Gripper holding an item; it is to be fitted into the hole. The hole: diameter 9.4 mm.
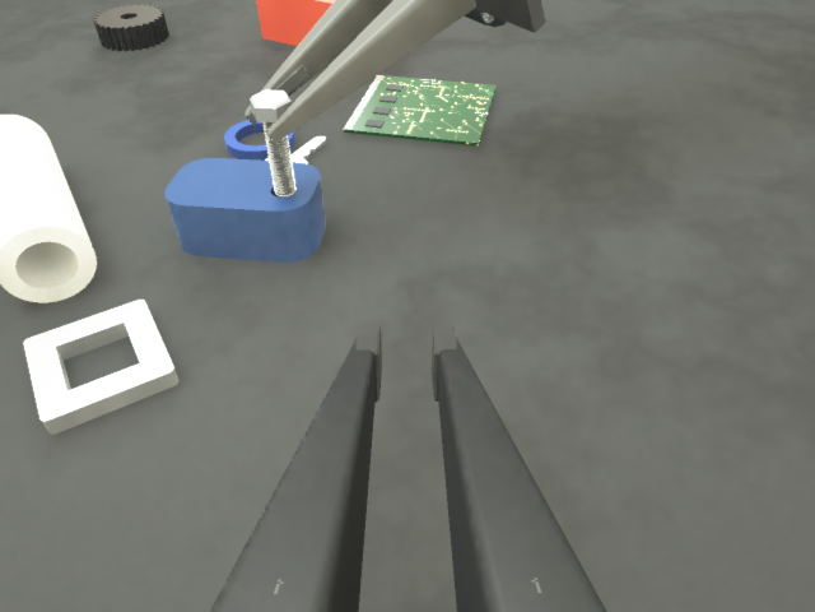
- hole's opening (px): (283, 190)
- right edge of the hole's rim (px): (295, 188)
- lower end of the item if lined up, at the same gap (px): (282, 187)
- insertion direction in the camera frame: [0.01, 0.73, 0.68]
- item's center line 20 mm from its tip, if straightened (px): (277, 142)
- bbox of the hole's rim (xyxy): [270, 183, 295, 197]
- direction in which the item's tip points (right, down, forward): [0.01, 0.73, 0.68]
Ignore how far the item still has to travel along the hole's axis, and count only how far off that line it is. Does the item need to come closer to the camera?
No.
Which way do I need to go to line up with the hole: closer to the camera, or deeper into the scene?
Deeper into the scene.
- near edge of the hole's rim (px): (284, 197)
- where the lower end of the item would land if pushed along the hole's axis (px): (286, 194)
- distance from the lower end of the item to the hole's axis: 3.2 mm
